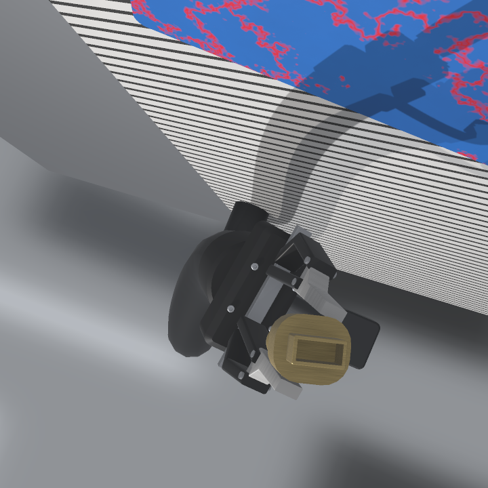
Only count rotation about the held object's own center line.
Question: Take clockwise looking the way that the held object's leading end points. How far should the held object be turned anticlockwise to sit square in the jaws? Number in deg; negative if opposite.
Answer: 22
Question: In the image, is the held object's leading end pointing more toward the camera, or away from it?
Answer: Toward
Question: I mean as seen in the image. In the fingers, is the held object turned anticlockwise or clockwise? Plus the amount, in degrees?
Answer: Anticlockwise, 22°
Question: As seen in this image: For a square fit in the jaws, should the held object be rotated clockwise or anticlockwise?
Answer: Clockwise
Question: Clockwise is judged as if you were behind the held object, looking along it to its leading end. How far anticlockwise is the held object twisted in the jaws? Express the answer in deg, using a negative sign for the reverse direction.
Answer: -22
